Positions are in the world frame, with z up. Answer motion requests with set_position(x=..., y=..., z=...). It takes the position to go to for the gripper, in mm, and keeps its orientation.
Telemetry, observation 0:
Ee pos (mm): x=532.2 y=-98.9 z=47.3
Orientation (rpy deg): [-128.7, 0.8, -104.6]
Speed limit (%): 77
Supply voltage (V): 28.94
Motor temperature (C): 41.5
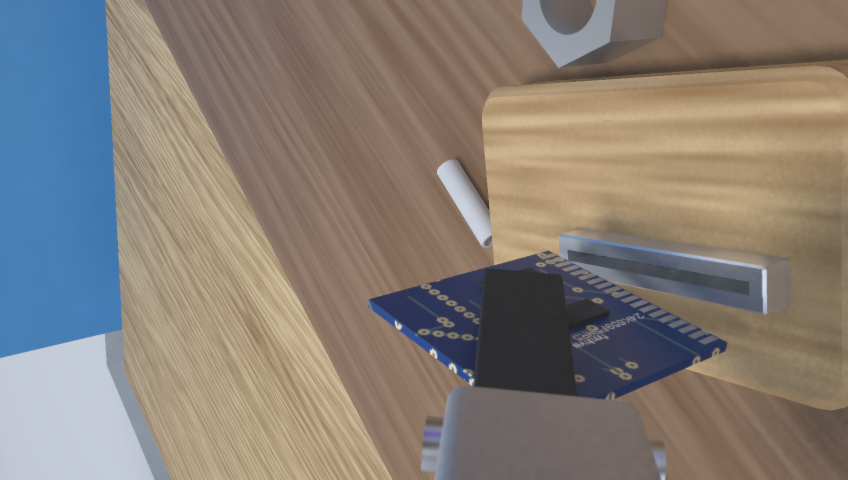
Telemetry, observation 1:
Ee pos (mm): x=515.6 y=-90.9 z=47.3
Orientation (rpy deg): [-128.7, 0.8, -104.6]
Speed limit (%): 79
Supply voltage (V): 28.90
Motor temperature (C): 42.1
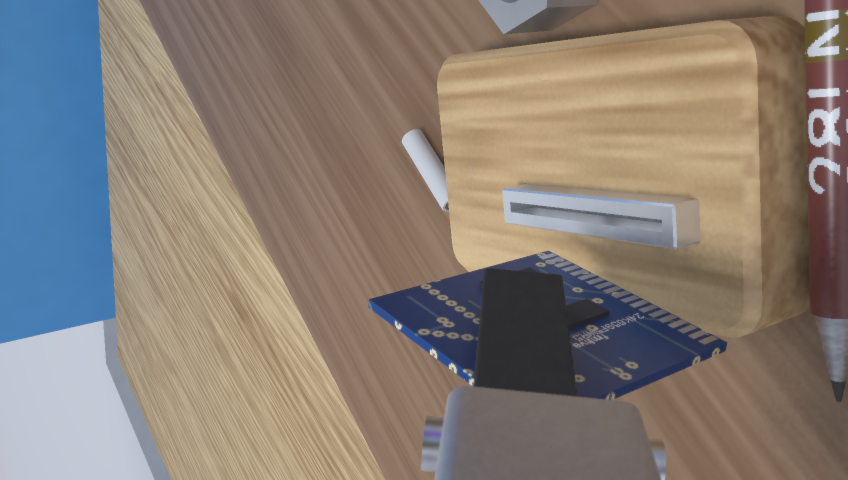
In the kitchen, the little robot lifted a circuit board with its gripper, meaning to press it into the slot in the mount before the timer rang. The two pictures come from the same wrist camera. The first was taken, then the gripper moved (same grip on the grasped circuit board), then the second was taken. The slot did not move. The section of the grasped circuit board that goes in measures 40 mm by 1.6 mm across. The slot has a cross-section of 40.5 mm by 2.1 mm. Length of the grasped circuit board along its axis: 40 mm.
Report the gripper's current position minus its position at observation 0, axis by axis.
x=-16.6 y=8.0 z=0.0
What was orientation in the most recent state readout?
[-128.7, 0.8, -104.6]
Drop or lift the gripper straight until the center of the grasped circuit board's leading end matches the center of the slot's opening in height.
set_position(x=515.6, y=-90.9, z=44.6)
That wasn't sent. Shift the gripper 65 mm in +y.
set_position(x=515.6, y=-25.9, z=47.3)
